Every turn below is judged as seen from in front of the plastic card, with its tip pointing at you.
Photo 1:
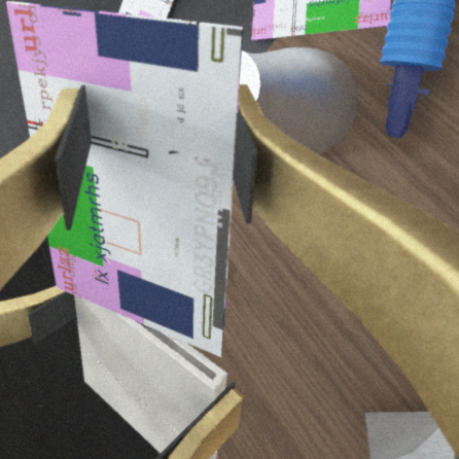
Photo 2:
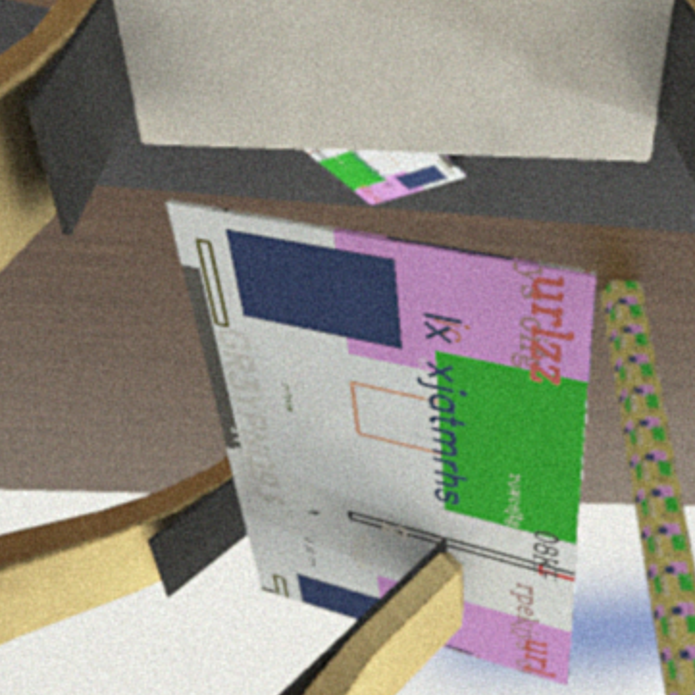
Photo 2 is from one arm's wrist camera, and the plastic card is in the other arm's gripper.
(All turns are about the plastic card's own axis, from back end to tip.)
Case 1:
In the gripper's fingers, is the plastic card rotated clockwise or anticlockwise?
anticlockwise
